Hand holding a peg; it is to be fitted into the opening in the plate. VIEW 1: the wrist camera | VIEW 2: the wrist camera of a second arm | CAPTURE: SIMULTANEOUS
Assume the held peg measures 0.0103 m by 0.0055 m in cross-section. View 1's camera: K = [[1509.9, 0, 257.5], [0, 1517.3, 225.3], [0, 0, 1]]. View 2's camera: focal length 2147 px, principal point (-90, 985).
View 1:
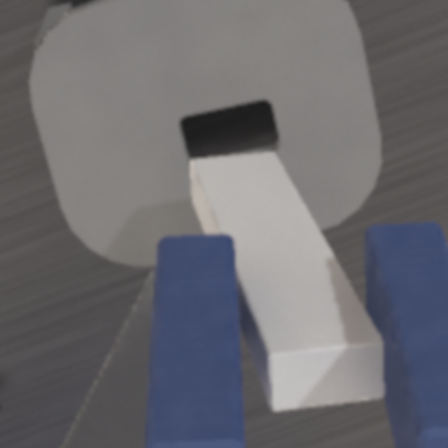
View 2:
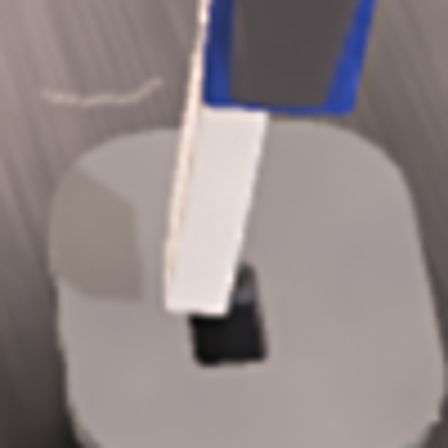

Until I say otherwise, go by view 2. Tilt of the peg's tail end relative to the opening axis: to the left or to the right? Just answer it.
right

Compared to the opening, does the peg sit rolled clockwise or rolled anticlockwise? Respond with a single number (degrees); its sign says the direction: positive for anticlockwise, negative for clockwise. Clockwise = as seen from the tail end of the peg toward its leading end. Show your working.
Across its leading end, its midline runs from (167, 260) to (228, 264)
Matched to the opening, that would run from (167, 264) to (228, 260)
So it's rolled about 10° clockwise
Final answer: -10

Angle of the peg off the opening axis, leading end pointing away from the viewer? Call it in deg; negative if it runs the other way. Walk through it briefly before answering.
If it were straight, the peg would be seen about 42° from end-on
It's seen about 34° from end-on
Its tail end leans 42 - 34 = 8° toward the viewer, so its leading end points away from the viewer
Final answer: 8
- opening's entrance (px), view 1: (229, 134)
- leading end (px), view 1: (233, 177)
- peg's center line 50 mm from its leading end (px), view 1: (318, 356)
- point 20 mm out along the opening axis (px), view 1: (232, 192)
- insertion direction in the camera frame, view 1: [-0.03, -0.38, 0.92]
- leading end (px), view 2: (198, 262)
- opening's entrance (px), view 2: (224, 314)
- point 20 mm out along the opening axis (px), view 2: (249, 153)
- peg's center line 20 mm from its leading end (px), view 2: (224, 118)
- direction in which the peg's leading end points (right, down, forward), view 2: [0.02, 0.26, 0.97]
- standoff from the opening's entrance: 6.8 mm
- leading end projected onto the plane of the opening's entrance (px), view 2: (191, 313)
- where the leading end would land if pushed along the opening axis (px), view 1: (232, 157)

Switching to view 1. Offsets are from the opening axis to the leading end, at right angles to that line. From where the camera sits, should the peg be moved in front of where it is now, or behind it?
in front
